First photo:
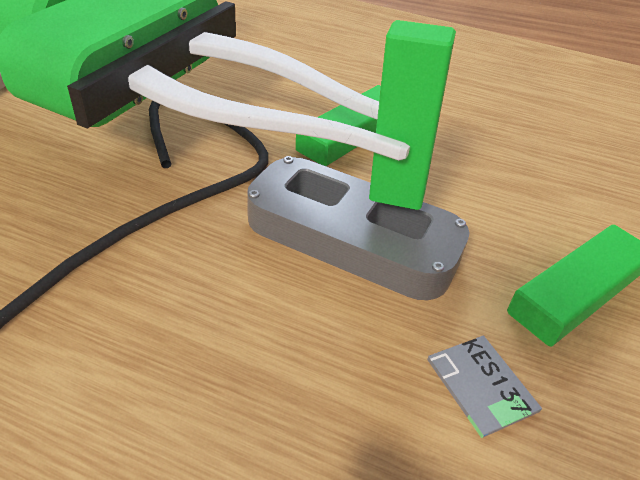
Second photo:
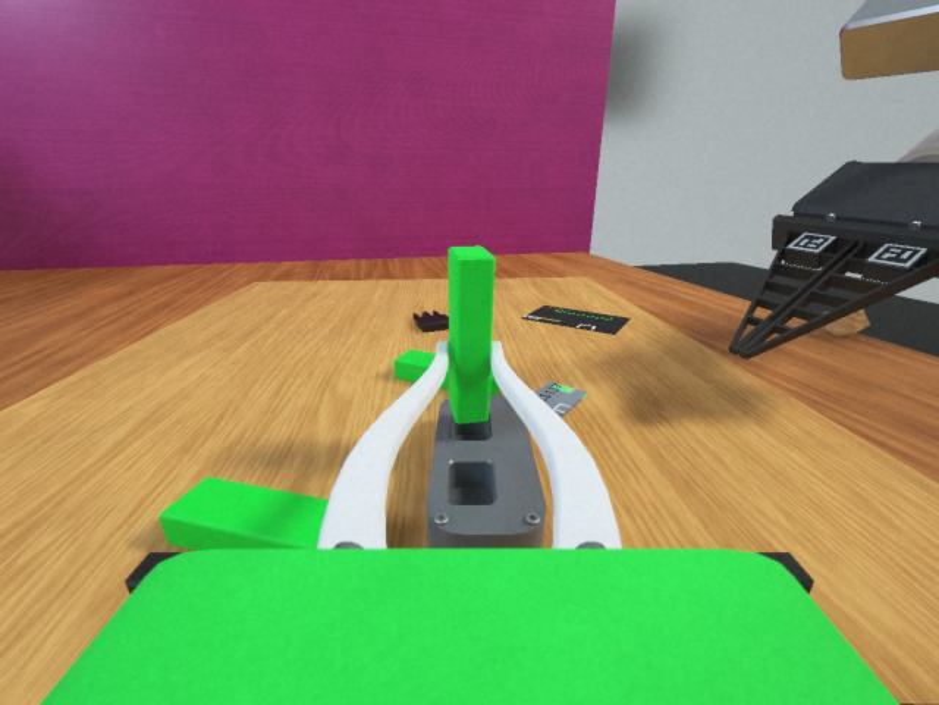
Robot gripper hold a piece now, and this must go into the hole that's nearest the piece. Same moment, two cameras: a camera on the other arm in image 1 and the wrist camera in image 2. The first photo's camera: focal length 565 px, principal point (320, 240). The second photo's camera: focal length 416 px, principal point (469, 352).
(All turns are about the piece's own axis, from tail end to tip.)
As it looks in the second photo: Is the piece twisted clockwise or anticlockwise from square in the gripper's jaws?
anticlockwise
